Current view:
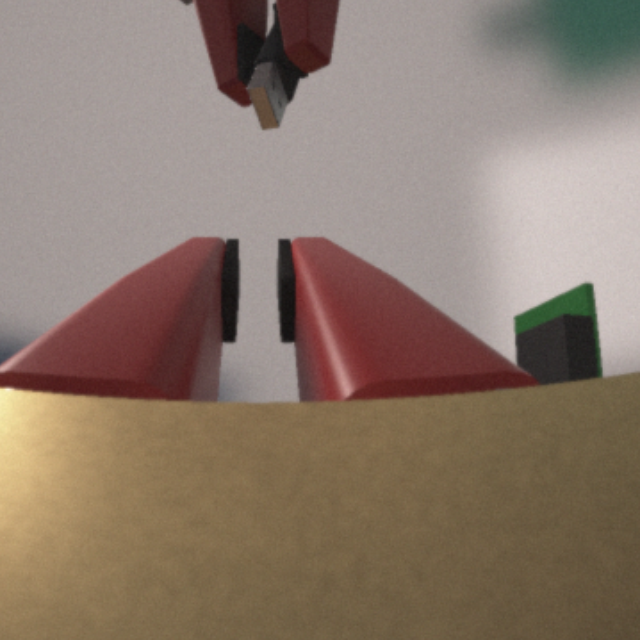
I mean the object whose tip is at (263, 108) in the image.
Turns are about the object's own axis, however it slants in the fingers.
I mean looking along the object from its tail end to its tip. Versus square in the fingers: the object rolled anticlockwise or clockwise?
anticlockwise
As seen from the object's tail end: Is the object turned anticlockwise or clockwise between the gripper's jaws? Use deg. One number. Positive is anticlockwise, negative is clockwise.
18
